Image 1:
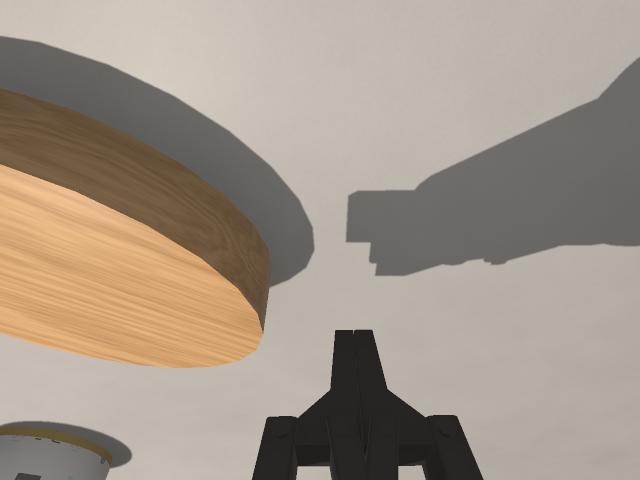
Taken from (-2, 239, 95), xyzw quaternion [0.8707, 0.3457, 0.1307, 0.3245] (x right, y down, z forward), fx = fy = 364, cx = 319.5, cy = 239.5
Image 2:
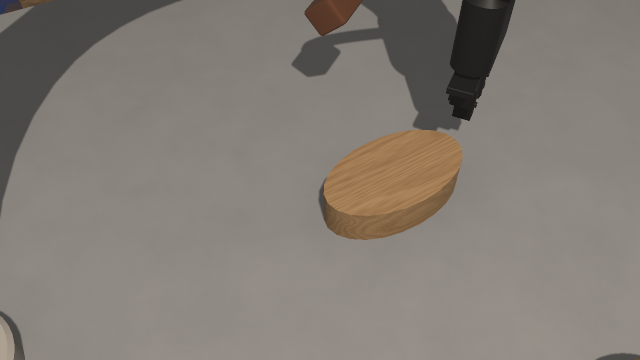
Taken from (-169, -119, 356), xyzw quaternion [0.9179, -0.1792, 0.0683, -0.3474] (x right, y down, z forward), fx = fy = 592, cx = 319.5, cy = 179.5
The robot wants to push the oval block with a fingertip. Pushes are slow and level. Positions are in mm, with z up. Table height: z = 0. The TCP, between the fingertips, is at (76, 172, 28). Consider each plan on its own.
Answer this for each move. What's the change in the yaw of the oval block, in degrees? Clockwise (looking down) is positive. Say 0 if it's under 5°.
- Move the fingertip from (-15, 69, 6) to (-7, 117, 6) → 0
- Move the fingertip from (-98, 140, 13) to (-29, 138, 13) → 0
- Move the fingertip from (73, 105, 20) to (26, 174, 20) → -38
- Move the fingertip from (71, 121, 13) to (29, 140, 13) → -7
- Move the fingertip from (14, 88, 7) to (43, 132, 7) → -17
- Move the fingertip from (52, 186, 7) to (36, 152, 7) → 14
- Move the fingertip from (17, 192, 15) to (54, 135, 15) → 28
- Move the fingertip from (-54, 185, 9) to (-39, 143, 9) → -17
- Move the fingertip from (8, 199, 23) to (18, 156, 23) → 20
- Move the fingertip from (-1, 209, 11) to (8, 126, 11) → 28
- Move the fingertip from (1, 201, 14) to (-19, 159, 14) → -21
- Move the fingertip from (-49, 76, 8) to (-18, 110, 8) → 0
